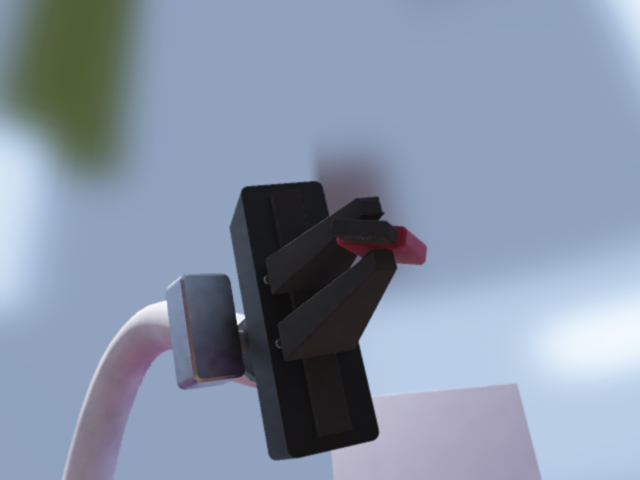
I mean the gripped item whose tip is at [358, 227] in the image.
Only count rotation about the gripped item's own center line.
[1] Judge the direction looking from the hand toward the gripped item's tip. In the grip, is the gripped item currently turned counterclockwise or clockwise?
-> Counterclockwise
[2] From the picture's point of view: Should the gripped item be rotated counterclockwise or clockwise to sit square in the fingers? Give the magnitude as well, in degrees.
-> 22 degrees counterclockwise
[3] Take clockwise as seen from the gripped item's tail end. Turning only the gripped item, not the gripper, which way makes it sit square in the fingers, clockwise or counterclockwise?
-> Clockwise
